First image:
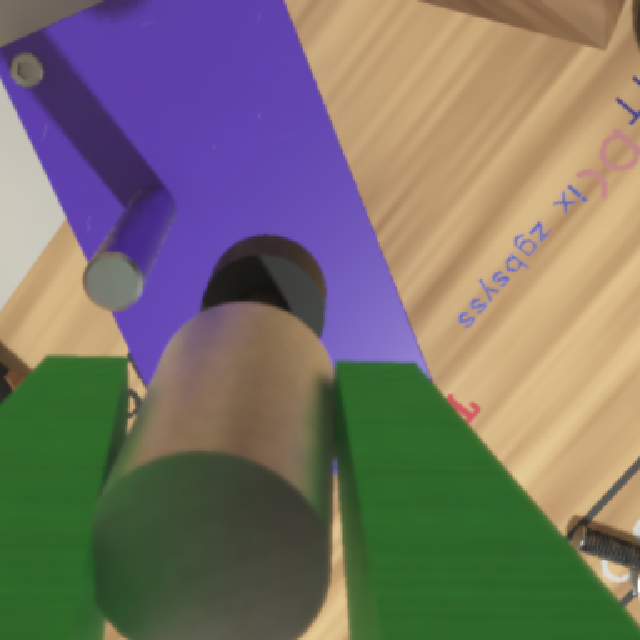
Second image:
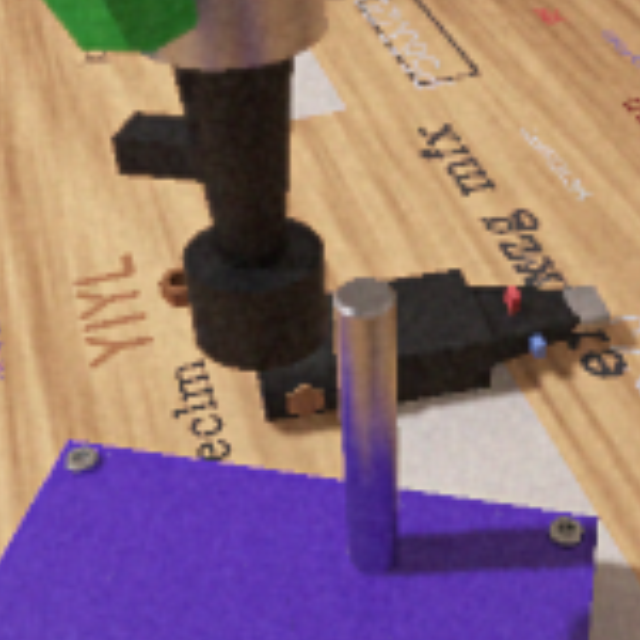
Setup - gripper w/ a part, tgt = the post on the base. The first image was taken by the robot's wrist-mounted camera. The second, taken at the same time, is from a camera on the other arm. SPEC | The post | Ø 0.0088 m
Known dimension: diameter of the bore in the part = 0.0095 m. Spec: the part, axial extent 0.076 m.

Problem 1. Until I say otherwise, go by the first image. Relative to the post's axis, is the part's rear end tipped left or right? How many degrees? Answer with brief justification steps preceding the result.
Leading end at x=267, y=291
50 mm back along its center line: x=235, y=435
If it were straight, that would be at x=261, y=420
The difference has a component of 25.4 px left
At about 10.27 px/mm, that's 25.4 / 10.27 = 2.5 mm
Its rear end leans asin(2.5 / 50) = 3° that way, so its leading end points right
Answer: Left, 3°
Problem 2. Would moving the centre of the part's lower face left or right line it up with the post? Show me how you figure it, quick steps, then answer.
Leading end at x=267, y=291, post at x=112, y=283
Gap along the axis ≈ 10.5 mm
Pushed straight on, it lands at x=268, y=273
Its miss has a component of 156.7 px right
Scale that way ≈ 6.91 px/mm
Offset = 156.7 / 6.91 = 22.7 mm
Answer: Left
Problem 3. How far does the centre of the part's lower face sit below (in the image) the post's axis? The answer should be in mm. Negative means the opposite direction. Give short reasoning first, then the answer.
Leading end at x=267, y=291, post at x=112, y=283
Gap along the axis ≈ 10.5 mm
Pushed straight on, it lands at x=268, y=273
Its miss has a component of 9.7 px up in the image
Scale that way ≈ 6.76 px/mm
Offset = 9.7 / 6.76 = 1.4 mm
Answer: -1.4
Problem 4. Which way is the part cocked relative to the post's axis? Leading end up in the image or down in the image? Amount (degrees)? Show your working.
Leading end at x=267, y=291
50 mm back along its center line: x=235, y=435
If it were straight, that would be at x=261, y=420
The difference has a component of 15.6 px down in the image
At about 9.63 px/mm, that's 15.6 / 9.63 = 1.6 mm
Its rear end leans asin(1.6 / 50) = 2° that way, so its leading end points up in the image
Answer: Up, 2°
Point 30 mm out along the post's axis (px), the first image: x=78, y=342
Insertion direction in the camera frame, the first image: [0.00, -0.33, 0.94]
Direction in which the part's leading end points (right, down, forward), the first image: [0.05, -0.36, 0.93]
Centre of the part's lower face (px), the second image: x=262, y=330
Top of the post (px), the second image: x=364, y=293
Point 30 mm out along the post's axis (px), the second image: x=356, y=100
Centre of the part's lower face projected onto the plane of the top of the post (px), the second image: x=269, y=393
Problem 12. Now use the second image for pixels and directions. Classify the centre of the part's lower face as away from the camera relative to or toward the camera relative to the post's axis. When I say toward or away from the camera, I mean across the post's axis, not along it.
Toward
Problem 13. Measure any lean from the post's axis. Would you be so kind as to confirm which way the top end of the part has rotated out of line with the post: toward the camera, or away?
Away
